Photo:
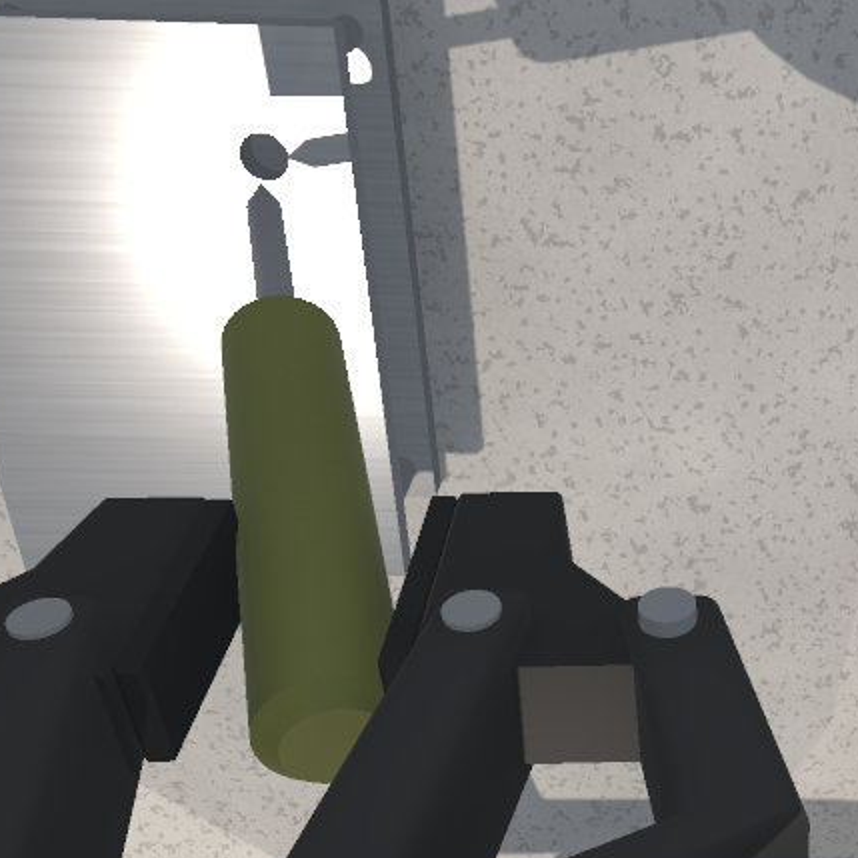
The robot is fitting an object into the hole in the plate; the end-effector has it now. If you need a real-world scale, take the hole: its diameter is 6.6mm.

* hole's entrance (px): [264, 156]
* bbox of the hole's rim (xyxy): [239, 132, 289, 180]
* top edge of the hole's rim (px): [259, 132]
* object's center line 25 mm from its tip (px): [273, 279]
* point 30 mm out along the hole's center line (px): [187, 225]
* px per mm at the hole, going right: 7.4
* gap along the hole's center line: 7 mm
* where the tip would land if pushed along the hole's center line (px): [276, 172]
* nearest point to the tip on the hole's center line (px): [248, 170]

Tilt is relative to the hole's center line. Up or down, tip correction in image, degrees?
Down 10°

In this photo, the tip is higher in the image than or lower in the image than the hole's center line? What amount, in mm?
2 mm lower
